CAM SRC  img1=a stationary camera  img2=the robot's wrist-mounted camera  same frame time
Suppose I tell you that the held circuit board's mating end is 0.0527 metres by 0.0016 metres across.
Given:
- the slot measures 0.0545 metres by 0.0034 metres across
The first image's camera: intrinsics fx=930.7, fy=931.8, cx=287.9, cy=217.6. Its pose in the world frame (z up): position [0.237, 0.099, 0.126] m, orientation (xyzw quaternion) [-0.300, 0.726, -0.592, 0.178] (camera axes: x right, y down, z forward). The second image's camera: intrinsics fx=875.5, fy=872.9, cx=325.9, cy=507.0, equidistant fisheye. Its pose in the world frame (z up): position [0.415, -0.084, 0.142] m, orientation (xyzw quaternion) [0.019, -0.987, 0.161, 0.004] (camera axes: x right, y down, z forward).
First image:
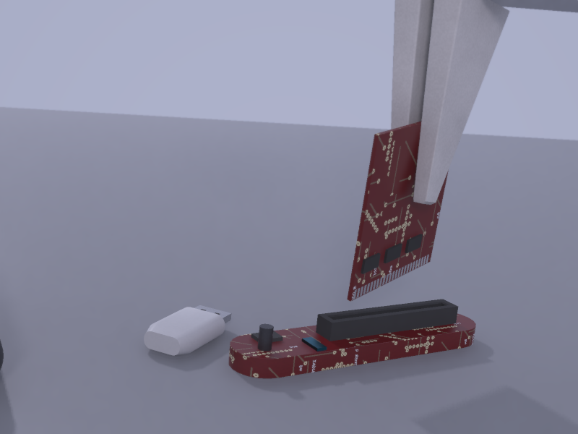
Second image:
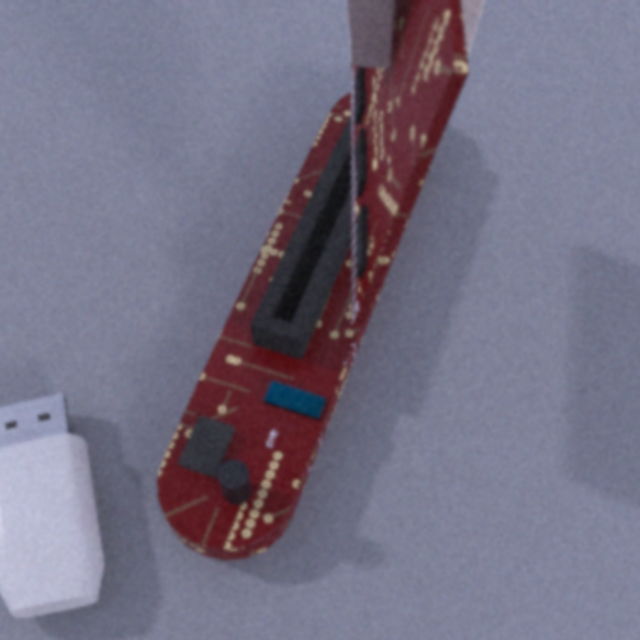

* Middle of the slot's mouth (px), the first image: (390, 310)
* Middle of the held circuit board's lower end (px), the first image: (390, 280)
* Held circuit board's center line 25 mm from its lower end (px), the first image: (402, 217)
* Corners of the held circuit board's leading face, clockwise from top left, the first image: (348, 299), (425, 261), (429, 262), (351, 301)
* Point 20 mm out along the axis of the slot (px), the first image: (397, 259)
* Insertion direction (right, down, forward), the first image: [-0.10, 0.97, 0.23]
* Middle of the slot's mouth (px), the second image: (335, 200)
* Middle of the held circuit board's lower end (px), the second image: (356, 184)
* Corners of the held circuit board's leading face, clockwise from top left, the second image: (350, 69), (359, 70), (362, 324), (351, 323)
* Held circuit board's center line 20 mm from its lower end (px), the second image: (378, 111)
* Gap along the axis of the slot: 14.2 mm
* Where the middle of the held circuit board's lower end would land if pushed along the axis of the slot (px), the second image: (352, 234)
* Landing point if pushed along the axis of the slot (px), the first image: (386, 316)
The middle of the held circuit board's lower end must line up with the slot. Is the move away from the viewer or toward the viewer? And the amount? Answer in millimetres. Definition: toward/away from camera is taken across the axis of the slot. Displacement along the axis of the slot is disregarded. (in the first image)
8.4 mm away
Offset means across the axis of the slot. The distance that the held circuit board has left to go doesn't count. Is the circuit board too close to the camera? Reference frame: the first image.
Yes.
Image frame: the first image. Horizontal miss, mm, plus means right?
-1.3 mm
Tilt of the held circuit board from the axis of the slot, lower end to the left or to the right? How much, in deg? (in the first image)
3° left
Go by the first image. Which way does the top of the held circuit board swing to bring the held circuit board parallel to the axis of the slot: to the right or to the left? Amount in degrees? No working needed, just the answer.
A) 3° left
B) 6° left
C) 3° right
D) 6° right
A
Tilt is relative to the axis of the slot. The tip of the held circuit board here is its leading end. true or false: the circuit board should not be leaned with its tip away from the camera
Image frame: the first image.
true
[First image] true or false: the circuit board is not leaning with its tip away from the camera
false
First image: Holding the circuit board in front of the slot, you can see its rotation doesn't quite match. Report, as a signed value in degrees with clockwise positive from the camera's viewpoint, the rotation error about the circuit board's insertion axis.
-19 degrees
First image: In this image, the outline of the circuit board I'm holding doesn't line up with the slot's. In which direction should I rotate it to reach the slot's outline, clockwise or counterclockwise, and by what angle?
Clockwise, 19°.
